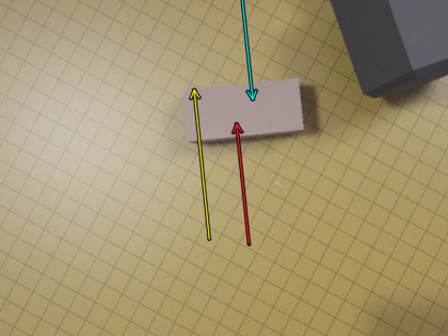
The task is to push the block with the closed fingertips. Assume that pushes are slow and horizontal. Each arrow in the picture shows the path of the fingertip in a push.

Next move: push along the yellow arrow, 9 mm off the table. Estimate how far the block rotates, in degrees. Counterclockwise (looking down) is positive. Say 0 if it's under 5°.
-60
